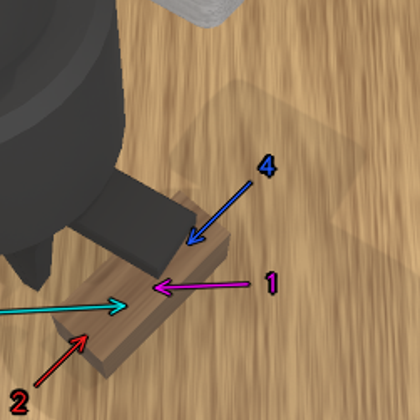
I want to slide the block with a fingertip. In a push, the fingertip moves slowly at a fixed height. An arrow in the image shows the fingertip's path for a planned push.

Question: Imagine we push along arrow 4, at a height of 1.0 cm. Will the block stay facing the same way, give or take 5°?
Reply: Yes
